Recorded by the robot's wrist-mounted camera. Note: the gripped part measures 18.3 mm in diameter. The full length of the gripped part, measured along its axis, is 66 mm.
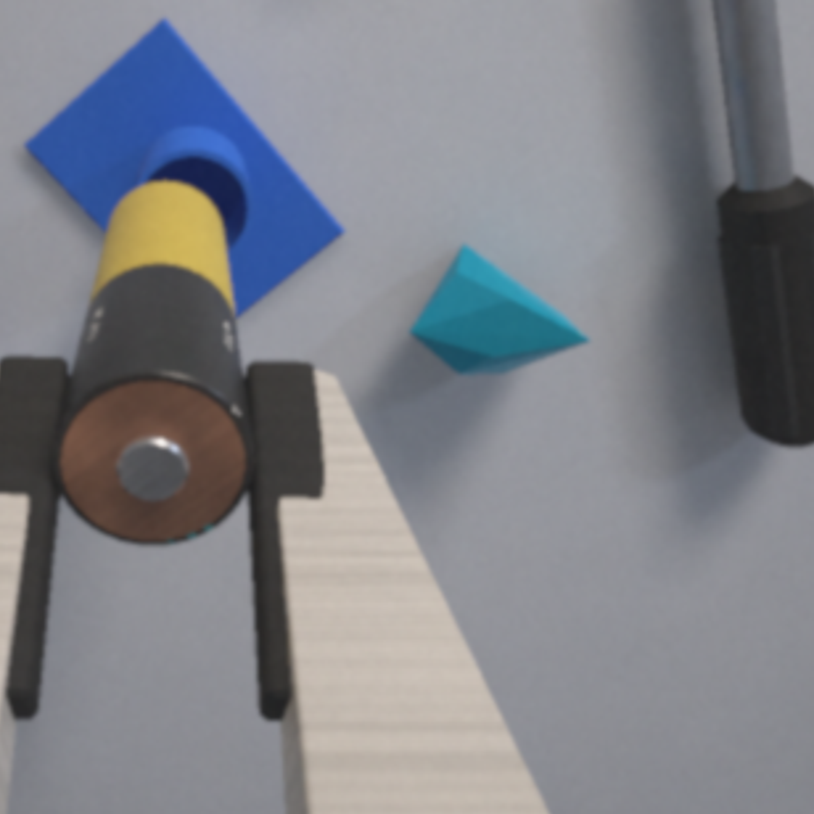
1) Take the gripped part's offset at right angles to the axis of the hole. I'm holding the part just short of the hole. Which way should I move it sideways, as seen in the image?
Right.
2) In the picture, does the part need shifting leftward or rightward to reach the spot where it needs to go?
It needs shifting rightward.
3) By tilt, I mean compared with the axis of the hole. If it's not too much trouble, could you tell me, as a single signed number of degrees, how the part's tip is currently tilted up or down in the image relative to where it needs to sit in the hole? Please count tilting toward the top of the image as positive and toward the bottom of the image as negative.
+2.1°
